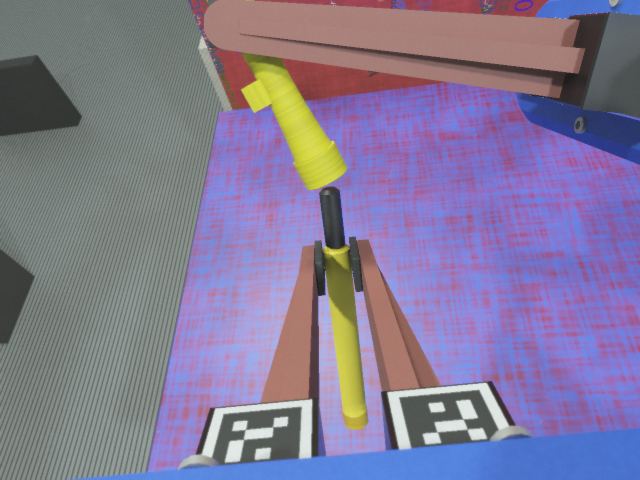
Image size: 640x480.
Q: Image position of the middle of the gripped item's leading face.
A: (327, 178)

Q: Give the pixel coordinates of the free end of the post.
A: (329, 188)

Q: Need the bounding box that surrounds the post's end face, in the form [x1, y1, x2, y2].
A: [322, 186, 335, 190]

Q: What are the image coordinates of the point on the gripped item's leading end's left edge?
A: (307, 189)

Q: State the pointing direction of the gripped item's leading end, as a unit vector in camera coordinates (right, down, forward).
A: [0.47, 0.82, 0.32]

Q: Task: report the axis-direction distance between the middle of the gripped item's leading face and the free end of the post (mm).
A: 7

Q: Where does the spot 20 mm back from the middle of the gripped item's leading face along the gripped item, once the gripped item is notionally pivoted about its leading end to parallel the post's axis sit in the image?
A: (318, 104)

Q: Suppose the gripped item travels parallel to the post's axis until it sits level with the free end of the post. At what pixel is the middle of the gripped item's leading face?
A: (330, 201)

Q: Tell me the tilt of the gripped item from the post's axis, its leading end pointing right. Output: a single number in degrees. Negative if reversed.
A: 21

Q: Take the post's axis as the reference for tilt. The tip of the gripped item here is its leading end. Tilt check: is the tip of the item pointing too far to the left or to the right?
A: right

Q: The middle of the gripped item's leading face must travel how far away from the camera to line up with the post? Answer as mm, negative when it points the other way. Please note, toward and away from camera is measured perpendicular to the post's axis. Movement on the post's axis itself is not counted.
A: 13
